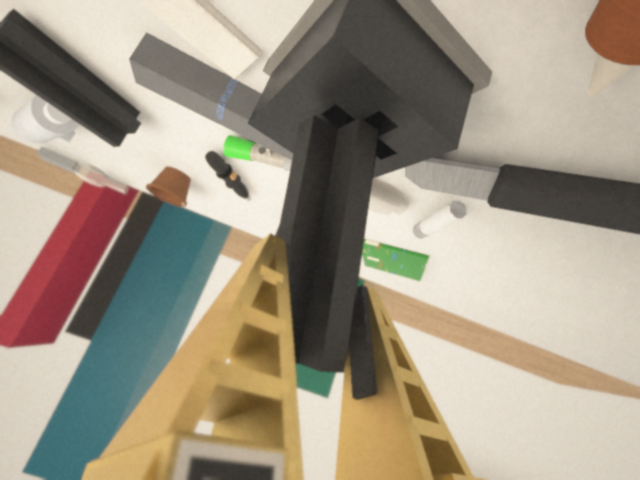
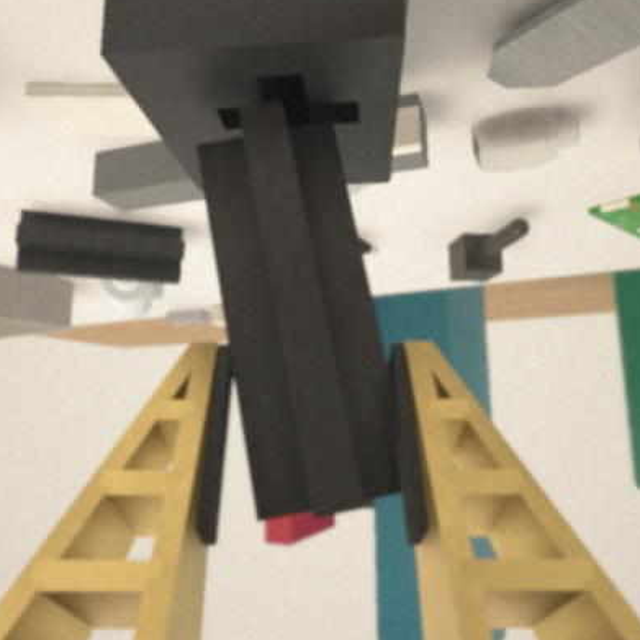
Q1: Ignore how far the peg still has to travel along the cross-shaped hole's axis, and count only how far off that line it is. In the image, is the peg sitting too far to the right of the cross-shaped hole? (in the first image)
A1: No
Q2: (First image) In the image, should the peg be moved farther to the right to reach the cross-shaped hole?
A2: Yes
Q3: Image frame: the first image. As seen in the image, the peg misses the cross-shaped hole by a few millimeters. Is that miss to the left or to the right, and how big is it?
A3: To the left, 6 mm
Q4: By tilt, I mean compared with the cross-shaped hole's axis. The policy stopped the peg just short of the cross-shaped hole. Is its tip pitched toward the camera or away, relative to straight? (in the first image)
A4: Its tip is pitched toward the camera.
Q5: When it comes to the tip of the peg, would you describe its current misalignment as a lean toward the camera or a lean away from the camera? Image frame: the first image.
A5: Toward
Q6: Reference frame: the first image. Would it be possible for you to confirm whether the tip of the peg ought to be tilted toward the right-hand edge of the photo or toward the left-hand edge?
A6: It ought to be tilted toward the right-hand edge.
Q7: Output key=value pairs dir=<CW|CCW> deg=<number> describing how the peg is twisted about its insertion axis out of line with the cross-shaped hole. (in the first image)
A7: dir=CW deg=5
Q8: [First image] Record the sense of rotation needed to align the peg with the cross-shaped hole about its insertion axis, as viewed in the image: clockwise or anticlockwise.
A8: anticlockwise
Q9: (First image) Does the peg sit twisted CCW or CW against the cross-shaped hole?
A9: It sits twisted 5° CW.
